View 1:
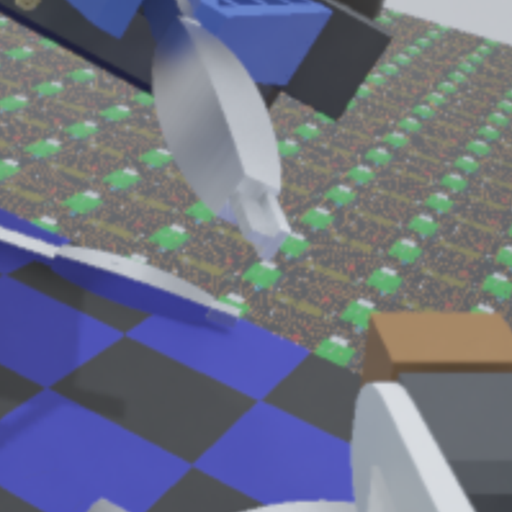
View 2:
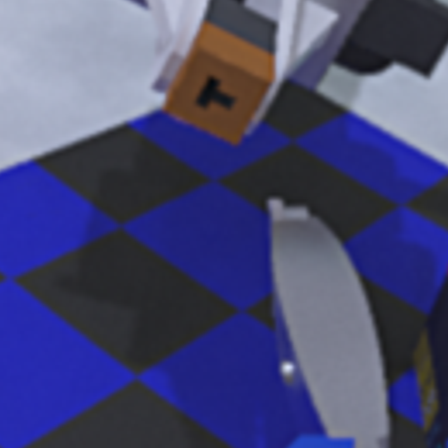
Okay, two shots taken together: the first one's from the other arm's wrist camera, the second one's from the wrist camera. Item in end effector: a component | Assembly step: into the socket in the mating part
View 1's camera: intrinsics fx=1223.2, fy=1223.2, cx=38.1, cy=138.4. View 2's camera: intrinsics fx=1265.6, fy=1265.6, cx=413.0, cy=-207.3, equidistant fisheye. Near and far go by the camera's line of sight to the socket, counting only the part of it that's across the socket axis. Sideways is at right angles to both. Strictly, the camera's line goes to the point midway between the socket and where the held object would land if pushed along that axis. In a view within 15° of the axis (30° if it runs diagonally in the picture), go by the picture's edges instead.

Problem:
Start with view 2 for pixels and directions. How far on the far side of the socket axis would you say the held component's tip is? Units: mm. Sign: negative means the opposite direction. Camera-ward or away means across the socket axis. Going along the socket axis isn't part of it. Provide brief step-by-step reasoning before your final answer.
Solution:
View 2: tip at (287, 214), socket at (217, 97)
View 1: tip at (264, 240), socket at (425, 364)
Let g be the gap along the axis, d the offset away from view 2's camera, and s the offset to the right in view 2
s ≈ 10.7 mm
In view 2 it looks 13.3 mm out along the axis: 0.44 g + 0.9 d - 0.06 s = 13.3
In view 1 it looks 19.4 mm out along the axis: 0.61 g - 0.5 d + 0.62 s = 19.4
Solving: g = 24.0 mm, d = 3.8 mm
Answer: 3.8

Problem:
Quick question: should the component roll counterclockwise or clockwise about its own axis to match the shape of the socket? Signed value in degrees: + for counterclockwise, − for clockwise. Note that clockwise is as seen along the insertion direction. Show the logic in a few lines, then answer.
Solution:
Across its tip, its midline runs from (269, 215) to (305, 213)
Matched to the socket, that would run from (271, 207) to (303, 220)
So it's rolled about 28° counterclockwise
Answer: -28

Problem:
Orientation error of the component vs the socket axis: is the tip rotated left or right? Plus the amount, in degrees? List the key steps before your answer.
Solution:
Tip at (287, 214)
30 mm back along its center line: (322, 339)
If it were straight, that would be at (284, 358)
The difference has a component of 36.7 px right
At about 9.61 px/mm, that's 36.7 / 9.61 = 3.8 mm
Its rear end leans asin(3.8 / 30) = 7° that way, so its tip points left
Answer: 7° left

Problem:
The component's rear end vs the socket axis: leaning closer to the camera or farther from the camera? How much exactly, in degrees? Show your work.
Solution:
If it were straight, the component would be seen about 31° from end-on
It's seen about 27° from end-on
Its rear end leans 31 - 27 = 4° closer to the camera, so its tip points farther from the camera
Answer: 4° closer
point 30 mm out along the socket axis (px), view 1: (351, 221)
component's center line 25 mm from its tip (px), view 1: (217, 130)
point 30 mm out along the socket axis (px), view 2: (200, 204)
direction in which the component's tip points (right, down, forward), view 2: [-0.21, -0.13, 0.97]
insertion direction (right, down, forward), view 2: [-0.08, -0.21, 0.98]
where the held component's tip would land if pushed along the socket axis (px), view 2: (290, 127)
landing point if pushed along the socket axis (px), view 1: (307, 359)

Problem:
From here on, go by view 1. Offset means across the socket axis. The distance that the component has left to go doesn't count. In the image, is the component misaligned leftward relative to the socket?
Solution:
Yes
